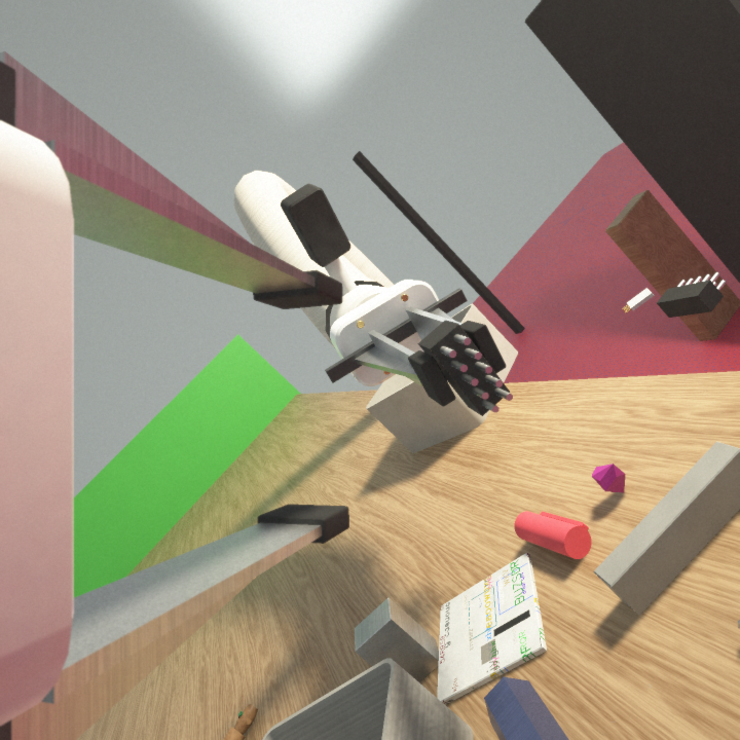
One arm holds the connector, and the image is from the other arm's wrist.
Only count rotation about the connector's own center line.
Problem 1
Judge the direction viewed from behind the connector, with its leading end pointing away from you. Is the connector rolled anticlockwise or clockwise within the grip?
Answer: Clockwise
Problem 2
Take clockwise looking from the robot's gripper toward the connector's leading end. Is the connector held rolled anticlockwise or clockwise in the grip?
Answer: Clockwise
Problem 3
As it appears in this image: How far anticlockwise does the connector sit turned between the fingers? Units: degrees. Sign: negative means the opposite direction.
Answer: 10
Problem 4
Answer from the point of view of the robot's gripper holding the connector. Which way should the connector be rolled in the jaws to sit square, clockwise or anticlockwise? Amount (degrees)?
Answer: Anticlockwise, 10°
